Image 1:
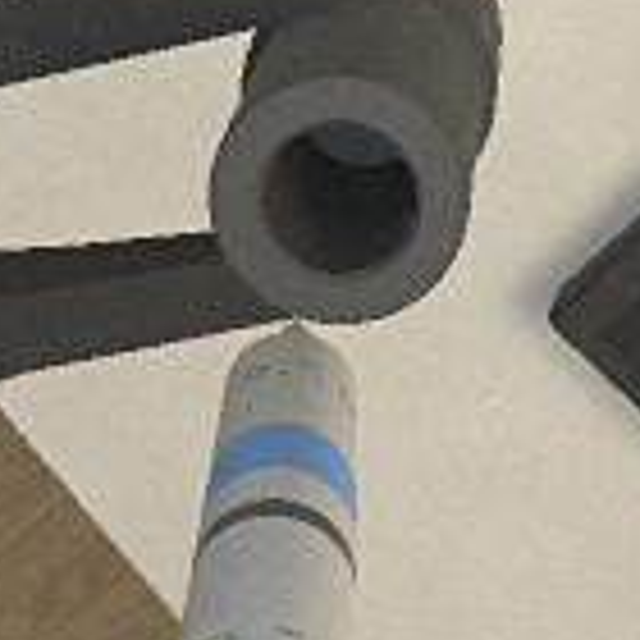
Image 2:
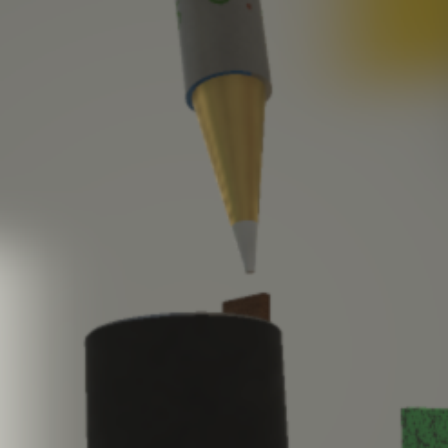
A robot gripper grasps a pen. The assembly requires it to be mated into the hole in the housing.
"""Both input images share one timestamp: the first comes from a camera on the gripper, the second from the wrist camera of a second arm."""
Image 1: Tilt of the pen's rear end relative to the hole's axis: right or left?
right

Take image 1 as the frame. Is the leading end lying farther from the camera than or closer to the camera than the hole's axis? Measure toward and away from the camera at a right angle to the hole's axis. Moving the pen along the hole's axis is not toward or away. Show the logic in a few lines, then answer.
Image 1: leading end at (296, 325), hole at (337, 202)
Image 2: leading end at (250, 272), hole at (183, 335)
Let g be the gap along the axis, d the offset away from image 1's camera, and s the offset to the right in image 1
s ≈ -0.5 mm
In image 1 it looks 11.3 mm out along the axis: 0.29 g + 0.96 d = 11.3
In image 2 it looks 6.8 mm out along the axis: 0.98 g + 0.13 d - 0.18 s = 6.8
Solving: g = 5.5 mm, d = 10.1 mm
Answer: farther

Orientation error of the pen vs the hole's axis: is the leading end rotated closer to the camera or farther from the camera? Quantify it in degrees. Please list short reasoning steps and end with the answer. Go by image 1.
Leading end at (296, 325)
50 mm back along its center line: (280, 499)
If it were straight, that would be at (230, 557)
The difference has a component of 67.6 px closer to the camera
At about 13.19 px/mm, that's 67.6 / 13.19 = 5.1 mm
Its rear end leans asin(5.1 / 50) = 6° that way, so its leading end points farther from the camera
Answer: 6 degrees farther

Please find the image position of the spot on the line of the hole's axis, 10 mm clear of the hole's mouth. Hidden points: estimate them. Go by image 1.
(328, 235)

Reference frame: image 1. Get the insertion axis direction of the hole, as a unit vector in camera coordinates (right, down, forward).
[0.13, -0.35, 0.93]

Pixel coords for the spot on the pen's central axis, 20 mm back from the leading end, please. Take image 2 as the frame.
(231, 116)

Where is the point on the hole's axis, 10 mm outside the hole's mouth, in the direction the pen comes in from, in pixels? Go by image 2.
(180, 253)

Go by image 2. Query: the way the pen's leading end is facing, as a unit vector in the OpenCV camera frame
[0.10, 0.95, -0.30]

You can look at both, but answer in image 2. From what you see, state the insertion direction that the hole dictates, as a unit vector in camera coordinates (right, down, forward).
[0.04, 0.98, -0.20]

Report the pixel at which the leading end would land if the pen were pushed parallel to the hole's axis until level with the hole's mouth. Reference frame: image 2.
(252, 319)

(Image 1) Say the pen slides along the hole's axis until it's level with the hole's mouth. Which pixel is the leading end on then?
(302, 305)

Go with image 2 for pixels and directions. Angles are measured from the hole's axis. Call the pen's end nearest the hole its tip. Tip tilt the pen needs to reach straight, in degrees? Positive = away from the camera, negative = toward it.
+6°

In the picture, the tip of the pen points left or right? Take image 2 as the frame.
right

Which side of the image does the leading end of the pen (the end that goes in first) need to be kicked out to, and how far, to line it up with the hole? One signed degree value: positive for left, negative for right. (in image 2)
3°
